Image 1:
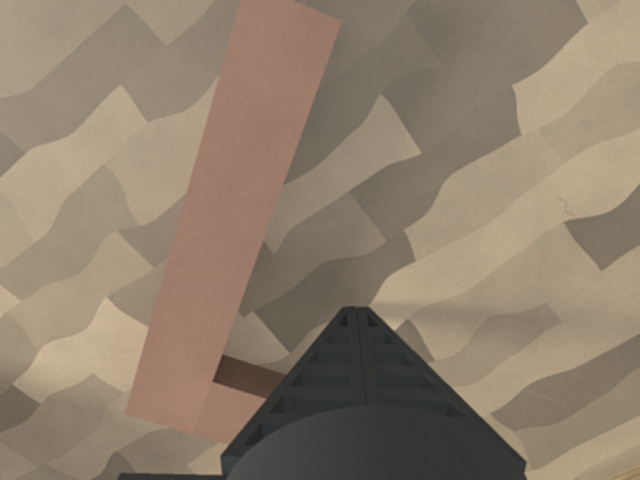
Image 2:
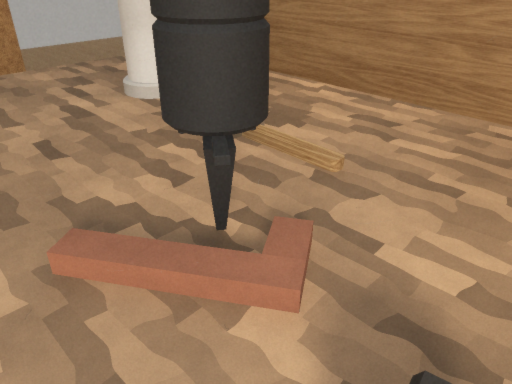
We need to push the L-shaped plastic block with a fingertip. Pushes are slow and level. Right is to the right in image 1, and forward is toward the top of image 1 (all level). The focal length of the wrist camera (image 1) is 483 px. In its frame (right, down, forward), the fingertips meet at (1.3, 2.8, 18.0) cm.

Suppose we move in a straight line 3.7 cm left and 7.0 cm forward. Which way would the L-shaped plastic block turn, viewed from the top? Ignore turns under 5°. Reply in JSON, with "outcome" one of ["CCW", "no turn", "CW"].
{"outcome": "CCW"}
